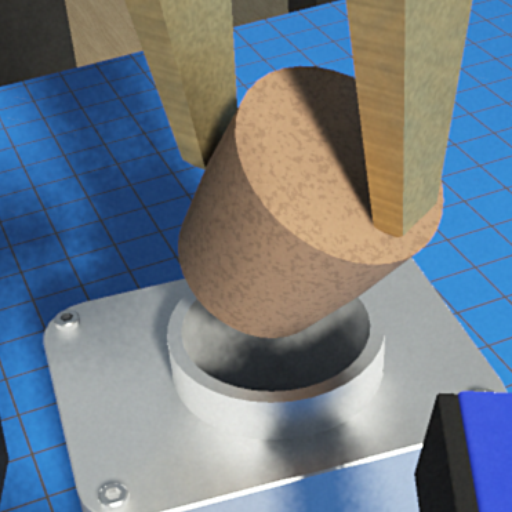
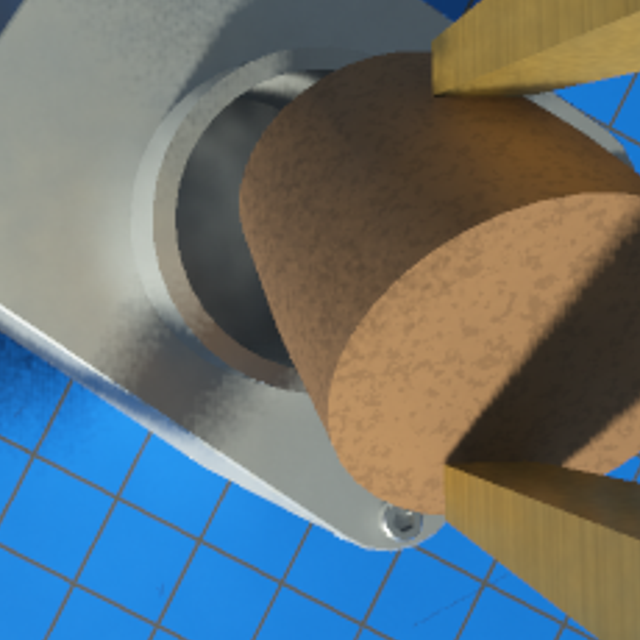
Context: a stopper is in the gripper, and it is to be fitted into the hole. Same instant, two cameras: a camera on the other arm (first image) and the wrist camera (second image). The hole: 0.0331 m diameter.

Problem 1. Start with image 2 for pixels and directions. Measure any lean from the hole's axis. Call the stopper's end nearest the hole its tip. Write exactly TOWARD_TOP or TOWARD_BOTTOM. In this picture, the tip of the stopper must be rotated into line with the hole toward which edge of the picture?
TOWARD_BOTTOM
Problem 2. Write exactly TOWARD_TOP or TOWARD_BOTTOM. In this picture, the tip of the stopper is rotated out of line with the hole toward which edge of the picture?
TOWARD_TOP
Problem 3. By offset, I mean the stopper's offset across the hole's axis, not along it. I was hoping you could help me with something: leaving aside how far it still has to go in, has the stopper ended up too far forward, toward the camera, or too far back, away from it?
back
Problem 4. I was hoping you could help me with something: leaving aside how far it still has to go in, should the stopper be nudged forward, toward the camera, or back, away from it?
forward
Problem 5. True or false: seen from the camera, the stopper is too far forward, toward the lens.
False
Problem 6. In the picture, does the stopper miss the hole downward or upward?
It misses upward in the picture.
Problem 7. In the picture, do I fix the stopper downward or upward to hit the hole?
Fix it downward in the picture.
